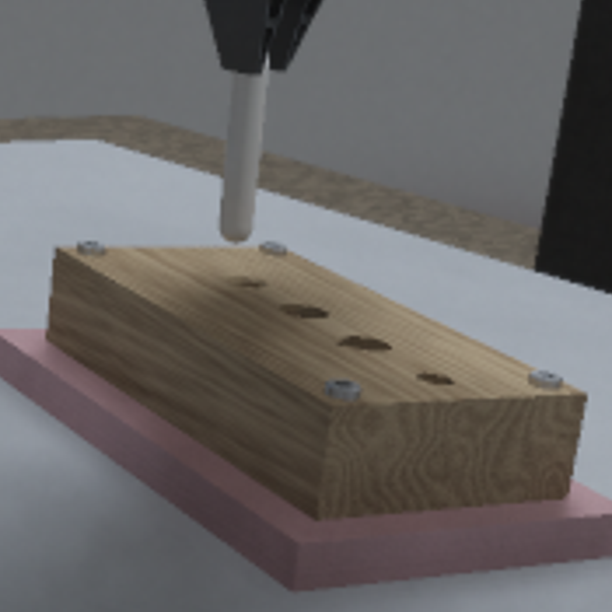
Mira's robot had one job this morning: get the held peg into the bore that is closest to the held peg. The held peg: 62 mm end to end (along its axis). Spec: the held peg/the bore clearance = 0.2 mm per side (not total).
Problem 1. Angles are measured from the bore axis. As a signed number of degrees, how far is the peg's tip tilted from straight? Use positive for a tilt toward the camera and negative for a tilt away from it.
+17°

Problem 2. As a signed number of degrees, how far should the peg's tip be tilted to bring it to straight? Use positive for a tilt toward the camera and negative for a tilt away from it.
-17°

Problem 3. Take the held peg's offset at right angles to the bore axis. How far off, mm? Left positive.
3.4 mm

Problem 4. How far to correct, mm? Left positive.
-3.4 mm

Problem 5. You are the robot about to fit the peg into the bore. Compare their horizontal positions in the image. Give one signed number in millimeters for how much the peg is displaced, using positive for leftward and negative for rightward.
+3.4 mm
